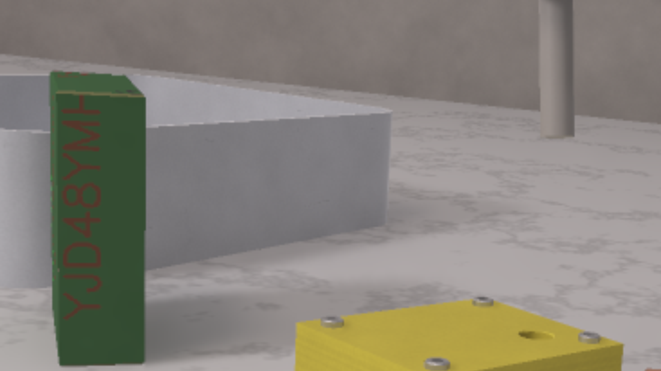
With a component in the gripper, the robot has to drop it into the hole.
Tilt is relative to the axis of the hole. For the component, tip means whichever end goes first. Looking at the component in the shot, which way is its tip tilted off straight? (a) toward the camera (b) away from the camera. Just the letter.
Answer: a
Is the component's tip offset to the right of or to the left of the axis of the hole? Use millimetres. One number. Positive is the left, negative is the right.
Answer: -1
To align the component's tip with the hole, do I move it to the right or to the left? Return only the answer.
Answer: Left
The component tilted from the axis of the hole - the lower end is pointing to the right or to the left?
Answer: Right
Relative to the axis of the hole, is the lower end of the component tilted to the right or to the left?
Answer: Right
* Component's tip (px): (557, 137)
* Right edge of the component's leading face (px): (574, 137)
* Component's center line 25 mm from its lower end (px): (556, 17)
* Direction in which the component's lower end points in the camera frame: [0.01, 1.00, 0.06]
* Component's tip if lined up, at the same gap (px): (552, 134)
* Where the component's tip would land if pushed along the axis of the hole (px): (541, 339)
